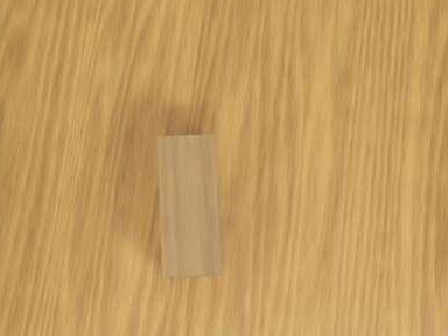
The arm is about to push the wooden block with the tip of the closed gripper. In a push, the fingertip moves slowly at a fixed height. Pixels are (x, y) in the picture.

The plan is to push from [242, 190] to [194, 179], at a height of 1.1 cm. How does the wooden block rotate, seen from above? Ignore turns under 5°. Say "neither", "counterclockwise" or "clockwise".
counterclockwise

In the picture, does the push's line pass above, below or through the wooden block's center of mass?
Above it

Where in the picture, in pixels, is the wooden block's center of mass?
[189, 209]

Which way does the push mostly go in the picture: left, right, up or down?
left
